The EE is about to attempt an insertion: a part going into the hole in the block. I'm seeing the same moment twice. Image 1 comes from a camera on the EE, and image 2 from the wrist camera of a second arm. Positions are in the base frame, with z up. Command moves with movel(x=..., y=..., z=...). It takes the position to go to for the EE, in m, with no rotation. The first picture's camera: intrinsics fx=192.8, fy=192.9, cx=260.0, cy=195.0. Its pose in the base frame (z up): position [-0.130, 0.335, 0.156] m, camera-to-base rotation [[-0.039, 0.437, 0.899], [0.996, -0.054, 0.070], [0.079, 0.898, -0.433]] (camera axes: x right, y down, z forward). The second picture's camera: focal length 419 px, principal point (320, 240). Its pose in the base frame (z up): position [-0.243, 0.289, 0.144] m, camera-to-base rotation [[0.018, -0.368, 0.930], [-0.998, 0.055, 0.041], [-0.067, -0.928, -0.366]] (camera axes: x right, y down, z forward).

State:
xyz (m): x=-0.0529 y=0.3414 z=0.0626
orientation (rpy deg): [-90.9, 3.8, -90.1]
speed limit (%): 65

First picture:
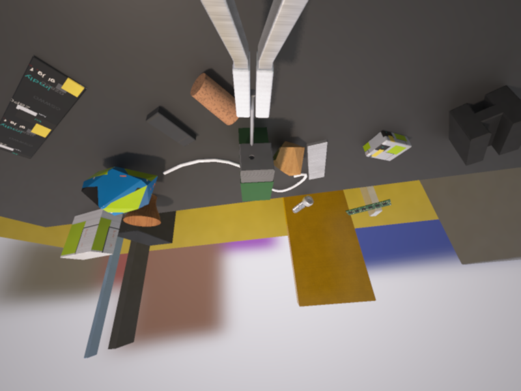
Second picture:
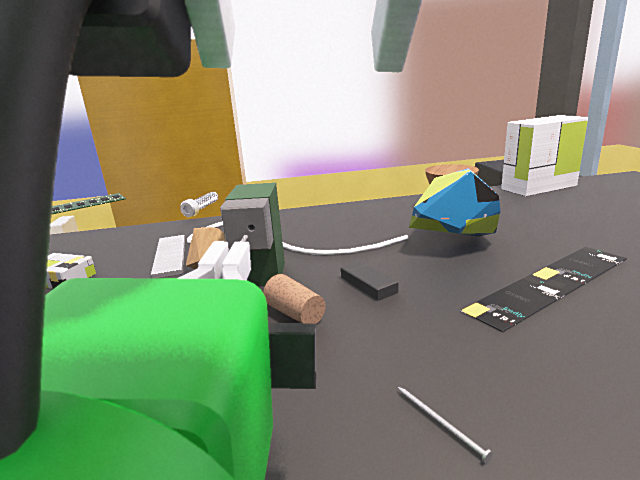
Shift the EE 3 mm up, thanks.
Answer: movel(x=-0.0529, y=0.3414, z=0.0656)
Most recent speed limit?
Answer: 65%
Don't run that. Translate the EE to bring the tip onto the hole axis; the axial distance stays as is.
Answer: movel(x=-0.0529, y=0.3414, z=0.0618)
